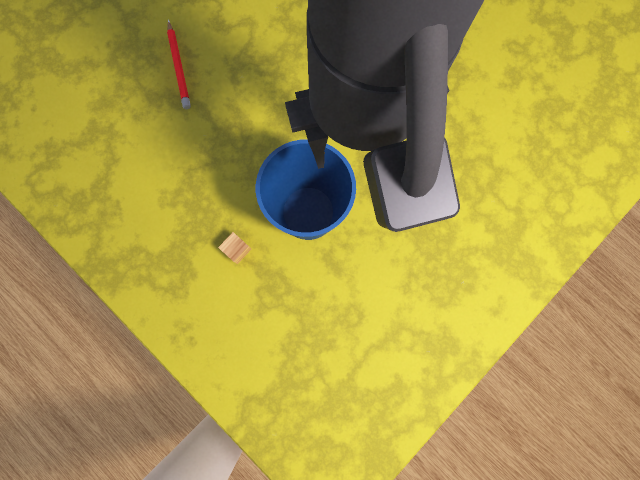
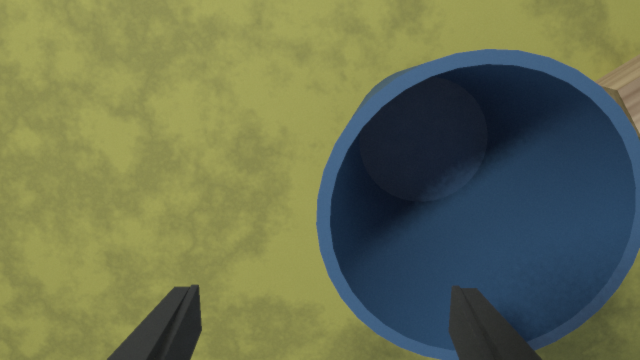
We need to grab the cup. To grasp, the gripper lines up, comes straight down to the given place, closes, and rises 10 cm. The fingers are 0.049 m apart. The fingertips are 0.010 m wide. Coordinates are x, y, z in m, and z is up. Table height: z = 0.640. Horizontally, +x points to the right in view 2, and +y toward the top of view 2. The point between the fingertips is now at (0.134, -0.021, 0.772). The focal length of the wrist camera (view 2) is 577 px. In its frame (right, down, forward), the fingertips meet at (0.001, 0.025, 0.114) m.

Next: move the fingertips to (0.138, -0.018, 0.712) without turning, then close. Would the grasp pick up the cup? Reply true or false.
true

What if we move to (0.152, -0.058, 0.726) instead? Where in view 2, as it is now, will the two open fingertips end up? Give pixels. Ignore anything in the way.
(303, 342) and (472, 343)

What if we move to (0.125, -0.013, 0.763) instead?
(166, 250) and (402, 251)
